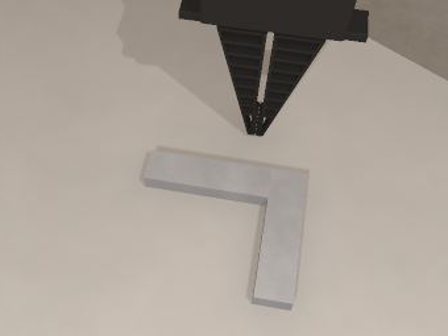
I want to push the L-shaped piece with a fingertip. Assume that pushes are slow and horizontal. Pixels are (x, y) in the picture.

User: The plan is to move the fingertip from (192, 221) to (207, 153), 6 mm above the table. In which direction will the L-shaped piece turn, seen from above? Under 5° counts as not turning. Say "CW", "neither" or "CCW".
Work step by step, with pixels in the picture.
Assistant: In the picture, it goes mostly up.
The center of mass is at (246, 207).
The push's line passes left of the center of mass.
Pushing up, left of the center of mass, turns it clockwise.
Answer: CW
